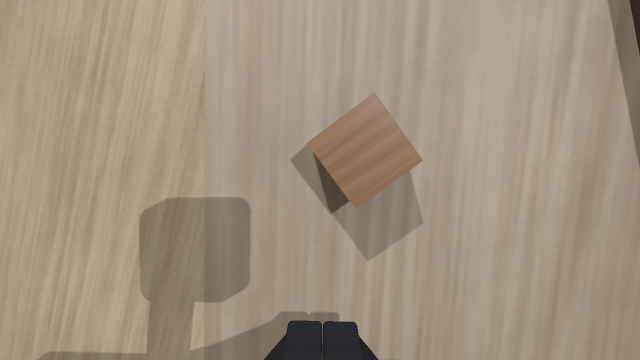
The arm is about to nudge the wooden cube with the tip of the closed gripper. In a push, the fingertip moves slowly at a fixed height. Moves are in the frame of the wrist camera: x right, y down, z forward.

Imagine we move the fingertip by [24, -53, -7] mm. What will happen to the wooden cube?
It slides, and turns counterclockwise by about 20° (seen from above).

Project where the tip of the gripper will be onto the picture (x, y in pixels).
[402, 169]

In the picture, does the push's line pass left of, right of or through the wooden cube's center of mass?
Right of it

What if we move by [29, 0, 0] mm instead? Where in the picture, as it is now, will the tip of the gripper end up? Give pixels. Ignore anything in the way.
[412, 335]

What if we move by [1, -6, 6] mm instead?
[325, 310]
